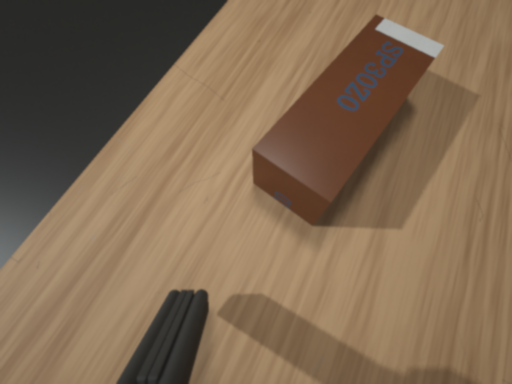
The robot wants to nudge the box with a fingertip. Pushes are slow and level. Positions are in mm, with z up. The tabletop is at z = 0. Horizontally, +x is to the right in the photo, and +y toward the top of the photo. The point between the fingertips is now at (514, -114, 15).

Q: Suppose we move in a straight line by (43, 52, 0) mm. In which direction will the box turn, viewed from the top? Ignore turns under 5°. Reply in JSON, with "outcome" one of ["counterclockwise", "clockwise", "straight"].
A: {"outcome": "straight"}

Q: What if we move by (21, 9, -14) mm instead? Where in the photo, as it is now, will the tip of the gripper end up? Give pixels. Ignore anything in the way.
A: (245, 279)

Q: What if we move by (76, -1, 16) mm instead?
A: (407, 305)

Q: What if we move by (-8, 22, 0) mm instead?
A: (175, 244)
